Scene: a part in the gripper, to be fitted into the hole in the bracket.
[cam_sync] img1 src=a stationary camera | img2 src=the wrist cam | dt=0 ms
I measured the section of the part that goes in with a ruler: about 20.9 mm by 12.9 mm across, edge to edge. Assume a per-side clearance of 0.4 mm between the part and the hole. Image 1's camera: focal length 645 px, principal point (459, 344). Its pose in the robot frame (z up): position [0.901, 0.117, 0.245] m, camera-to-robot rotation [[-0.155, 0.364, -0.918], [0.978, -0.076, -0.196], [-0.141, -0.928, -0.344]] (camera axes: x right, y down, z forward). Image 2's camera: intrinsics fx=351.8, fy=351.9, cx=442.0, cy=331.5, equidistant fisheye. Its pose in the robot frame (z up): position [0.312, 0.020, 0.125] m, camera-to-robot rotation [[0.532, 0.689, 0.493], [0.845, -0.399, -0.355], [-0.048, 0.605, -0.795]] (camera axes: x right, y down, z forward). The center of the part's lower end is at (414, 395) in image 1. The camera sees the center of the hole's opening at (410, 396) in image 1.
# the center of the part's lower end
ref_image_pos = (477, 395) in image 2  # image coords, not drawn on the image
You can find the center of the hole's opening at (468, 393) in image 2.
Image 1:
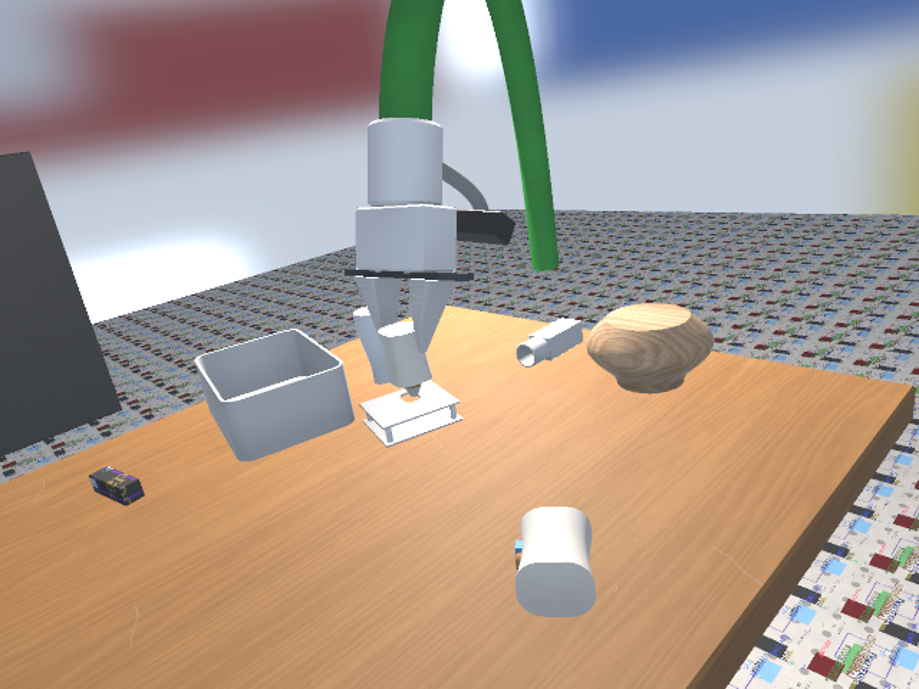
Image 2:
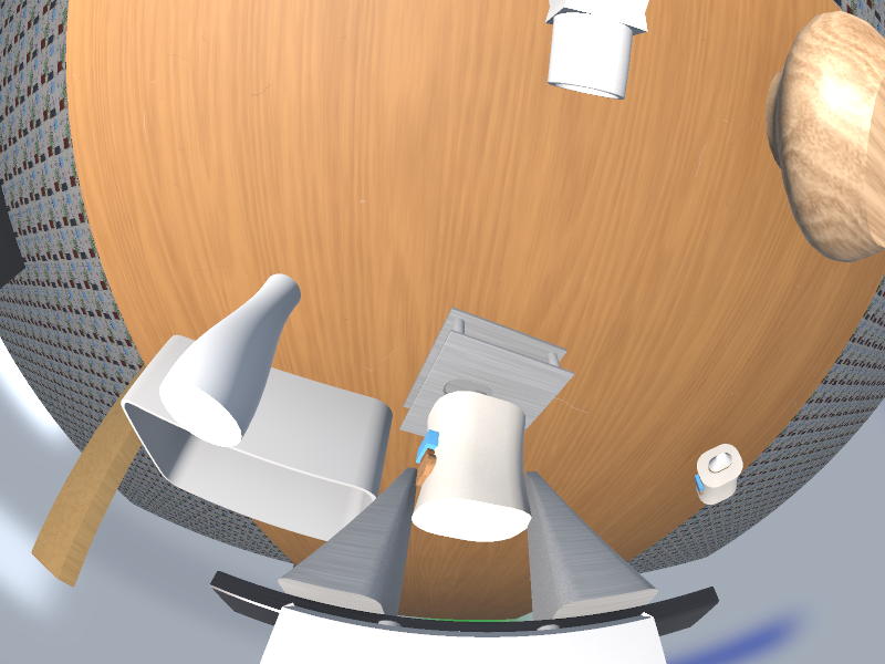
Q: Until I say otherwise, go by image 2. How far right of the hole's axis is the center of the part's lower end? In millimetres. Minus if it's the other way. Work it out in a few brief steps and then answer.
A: Leading end at (477, 395), hole at (468, 393)
Gap along the axis ≈ 1.7 mm
Pushed straight in, it lands at (477, 392)
Its miss has a component of 9.0 px right
Scale that way ≈ 2.23 px/mm
Offset = 9.0 / 2.23 = 4.0 mm
So: +4.0
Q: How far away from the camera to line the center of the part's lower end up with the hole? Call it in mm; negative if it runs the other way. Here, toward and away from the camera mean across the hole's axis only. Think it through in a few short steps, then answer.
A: Image 2: leading end at (477, 395), hole at (468, 393)
Image 1: leading end at (414, 395), hole at (410, 396)
Let g be the gap along the axis, d the offset away from image 2's camera, and s the offset to the right in image 2
s ≈ 4.0 mm
In image 2 it looks 0.7 mm out along the axis: 0.73 g + 0.68 d - 0.01 s = 0.7
In image 1 it looks 0.7 mm out along the axis: 0.91 g - 0.28 d - 0.29 s = 0.7
Solving: g = 1.8 mm, d = -0.8 mm
So: +0.8
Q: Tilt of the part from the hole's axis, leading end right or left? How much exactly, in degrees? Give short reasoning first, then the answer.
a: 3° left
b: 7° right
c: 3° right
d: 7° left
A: Leading end at (477, 395)
50 mm back along its center line: (472, 496)
If it were straight, that would be at (479, 497)
The difference has a component of 6.9 px left
At about 2.85 px/mm, that's 6.9 / 2.85 = 2.4 mm
Its back end leans asin(2.4 / 50) = 3° that way, so its leading end points right
So: c
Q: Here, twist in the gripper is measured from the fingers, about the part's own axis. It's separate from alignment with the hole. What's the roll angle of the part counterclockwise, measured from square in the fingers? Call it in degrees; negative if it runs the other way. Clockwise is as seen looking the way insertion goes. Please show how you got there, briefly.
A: Across its leading end, its midline runs from (468, 392) to (486, 397)
Square in the fingers, that would run from (467, 394) to (487, 395)
So it's rolled about 20° clockwise
So: -20
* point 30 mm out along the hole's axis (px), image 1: (404, 364)
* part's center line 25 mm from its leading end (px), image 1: (408, 368)
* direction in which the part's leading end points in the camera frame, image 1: [0.17, 0.94, 0.30]
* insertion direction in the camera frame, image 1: [0.14, 0.93, 0.34]
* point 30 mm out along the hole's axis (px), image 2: (468, 449)
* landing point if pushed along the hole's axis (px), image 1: (414, 397)
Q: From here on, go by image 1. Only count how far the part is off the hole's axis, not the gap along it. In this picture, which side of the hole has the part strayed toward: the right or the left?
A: It has strayed toward the right.
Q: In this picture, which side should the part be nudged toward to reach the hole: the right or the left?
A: It should be nudged toward the left.
